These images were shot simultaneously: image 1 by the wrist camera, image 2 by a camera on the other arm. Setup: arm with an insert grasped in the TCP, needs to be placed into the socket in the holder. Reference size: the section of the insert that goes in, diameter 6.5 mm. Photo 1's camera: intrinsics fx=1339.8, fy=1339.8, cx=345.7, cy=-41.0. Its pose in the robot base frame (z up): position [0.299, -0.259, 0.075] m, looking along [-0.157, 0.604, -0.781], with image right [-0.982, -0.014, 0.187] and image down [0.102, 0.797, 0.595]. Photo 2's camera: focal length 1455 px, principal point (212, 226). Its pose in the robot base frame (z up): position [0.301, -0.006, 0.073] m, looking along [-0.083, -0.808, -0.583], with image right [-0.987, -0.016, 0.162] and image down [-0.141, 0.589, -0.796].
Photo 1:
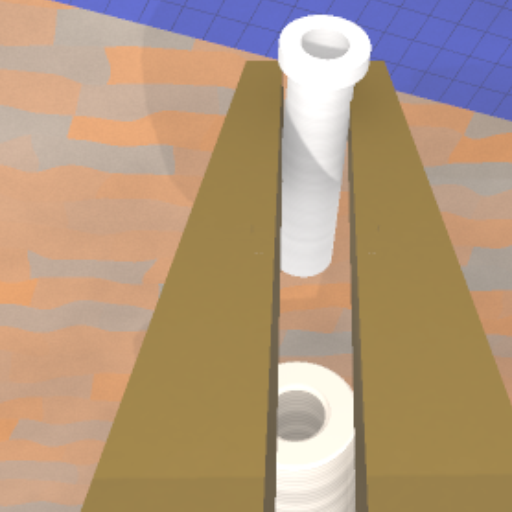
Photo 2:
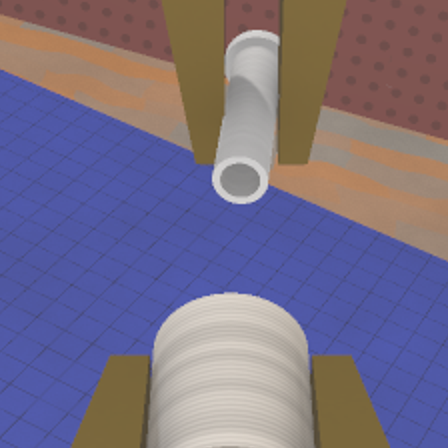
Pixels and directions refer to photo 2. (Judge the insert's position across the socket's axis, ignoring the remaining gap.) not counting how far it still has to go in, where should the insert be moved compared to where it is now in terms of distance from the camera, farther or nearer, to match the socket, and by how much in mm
farther, 1.2 mm
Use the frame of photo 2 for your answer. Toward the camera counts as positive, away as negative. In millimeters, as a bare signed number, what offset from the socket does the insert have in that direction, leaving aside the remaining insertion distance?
1.2
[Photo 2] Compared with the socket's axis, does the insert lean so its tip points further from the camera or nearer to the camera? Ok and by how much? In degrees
0.1° nearer
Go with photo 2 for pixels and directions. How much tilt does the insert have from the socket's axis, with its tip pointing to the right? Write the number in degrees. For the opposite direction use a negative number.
-4.9
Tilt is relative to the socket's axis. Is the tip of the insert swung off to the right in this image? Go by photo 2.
No.
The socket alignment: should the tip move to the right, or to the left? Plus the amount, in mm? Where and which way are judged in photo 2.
1.1 mm left
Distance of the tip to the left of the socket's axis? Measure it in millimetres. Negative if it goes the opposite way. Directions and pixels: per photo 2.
-1.1
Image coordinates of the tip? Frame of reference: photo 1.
(301, 253)
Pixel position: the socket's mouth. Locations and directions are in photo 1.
(295, 411)
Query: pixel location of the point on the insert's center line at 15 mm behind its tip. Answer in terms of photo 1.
(313, 153)
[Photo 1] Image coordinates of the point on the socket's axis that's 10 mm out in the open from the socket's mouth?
(294, 359)
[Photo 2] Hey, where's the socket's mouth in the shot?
(230, 352)
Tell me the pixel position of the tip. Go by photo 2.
(240, 180)
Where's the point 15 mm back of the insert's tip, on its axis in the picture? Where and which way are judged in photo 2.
(250, 115)
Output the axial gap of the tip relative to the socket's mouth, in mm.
29.7
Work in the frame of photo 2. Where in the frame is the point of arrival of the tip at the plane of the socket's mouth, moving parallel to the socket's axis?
(241, 343)
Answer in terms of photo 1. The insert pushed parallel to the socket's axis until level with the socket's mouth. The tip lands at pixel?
(304, 420)
